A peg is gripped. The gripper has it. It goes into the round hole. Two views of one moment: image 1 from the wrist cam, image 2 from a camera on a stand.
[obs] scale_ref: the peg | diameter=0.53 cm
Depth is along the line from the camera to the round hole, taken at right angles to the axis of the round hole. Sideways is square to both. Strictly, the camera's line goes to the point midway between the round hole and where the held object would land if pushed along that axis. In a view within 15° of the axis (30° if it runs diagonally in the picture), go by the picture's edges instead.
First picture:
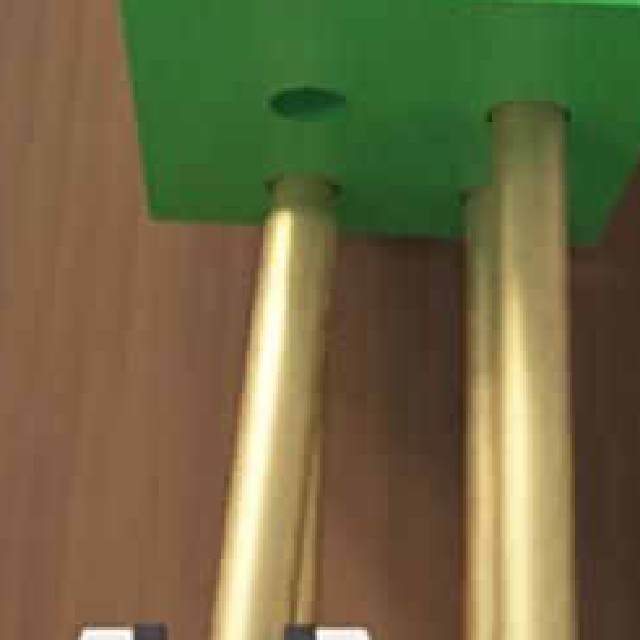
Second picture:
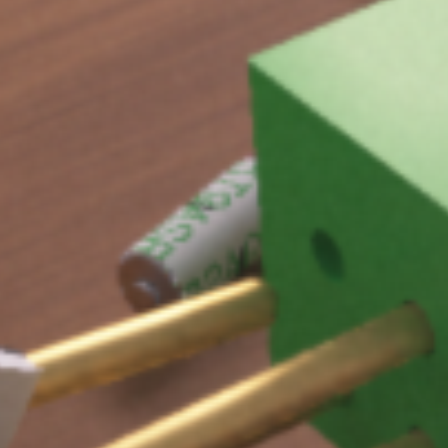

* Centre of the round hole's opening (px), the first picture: (310, 105)
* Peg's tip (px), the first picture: (304, 202)
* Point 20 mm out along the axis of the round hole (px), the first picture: (298, 368)
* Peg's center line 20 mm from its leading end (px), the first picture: (273, 467)
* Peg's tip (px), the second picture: (275, 298)
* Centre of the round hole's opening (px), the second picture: (328, 256)
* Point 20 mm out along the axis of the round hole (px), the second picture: (170, 328)
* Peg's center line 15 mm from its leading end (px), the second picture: (151, 340)
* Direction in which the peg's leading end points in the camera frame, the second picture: [0.86, -0.21, 0.47]
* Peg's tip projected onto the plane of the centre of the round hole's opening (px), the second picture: (328, 273)
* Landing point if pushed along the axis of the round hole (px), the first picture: (308, 118)
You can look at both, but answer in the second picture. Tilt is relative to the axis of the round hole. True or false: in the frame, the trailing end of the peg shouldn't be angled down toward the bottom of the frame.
False
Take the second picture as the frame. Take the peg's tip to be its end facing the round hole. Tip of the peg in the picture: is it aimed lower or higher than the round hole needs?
lower
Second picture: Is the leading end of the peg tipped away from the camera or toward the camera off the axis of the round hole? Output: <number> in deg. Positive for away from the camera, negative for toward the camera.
0
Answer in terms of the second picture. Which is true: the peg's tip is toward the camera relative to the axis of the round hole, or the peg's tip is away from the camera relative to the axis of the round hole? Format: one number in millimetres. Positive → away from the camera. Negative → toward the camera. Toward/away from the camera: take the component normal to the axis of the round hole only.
2
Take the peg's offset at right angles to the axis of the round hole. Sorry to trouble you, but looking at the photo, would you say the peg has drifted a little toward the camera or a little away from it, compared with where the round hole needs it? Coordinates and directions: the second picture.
away
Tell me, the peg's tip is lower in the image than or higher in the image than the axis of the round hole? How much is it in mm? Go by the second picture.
2 mm lower
